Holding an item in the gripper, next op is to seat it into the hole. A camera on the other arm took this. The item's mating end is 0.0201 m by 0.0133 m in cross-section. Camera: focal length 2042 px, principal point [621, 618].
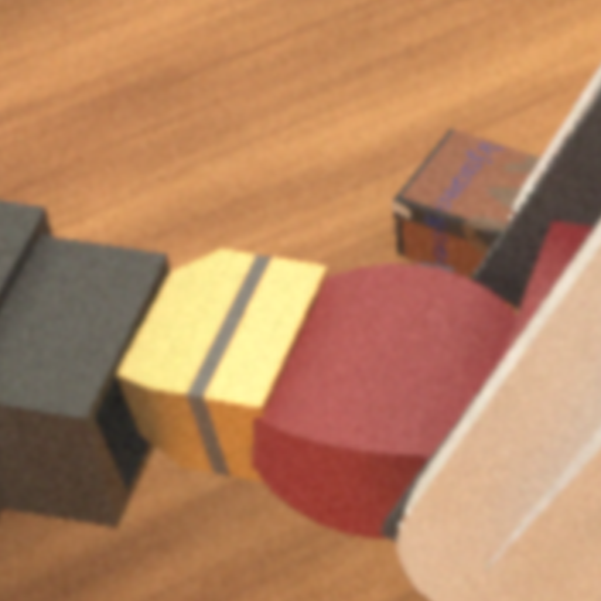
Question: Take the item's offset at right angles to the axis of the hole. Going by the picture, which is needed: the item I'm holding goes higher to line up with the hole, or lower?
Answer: lower
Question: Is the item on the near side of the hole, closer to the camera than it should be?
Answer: Yes
